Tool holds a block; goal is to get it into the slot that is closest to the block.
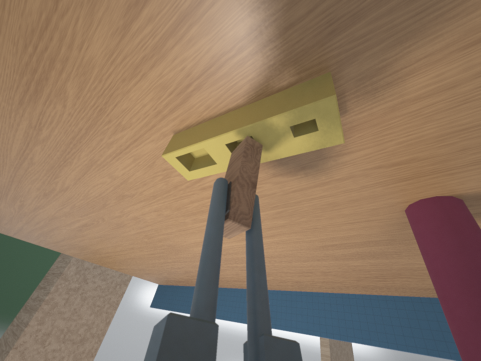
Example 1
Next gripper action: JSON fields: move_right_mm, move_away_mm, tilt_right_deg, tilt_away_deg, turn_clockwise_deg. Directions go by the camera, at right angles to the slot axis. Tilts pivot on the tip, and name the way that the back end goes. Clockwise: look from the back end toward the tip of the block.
{"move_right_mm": -4.1, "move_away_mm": 2.2, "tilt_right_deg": 0, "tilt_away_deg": 0, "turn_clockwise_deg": 29}
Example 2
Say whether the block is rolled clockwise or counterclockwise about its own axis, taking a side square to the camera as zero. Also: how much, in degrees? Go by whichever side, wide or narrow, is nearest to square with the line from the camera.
24 degrees clockwise
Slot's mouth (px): (242, 147)
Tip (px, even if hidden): (246, 148)
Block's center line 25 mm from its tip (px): (242, 170)
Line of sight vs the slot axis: 43 degrees
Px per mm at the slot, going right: 1.1
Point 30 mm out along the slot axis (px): (236, 172)
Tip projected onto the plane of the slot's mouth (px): (247, 146)
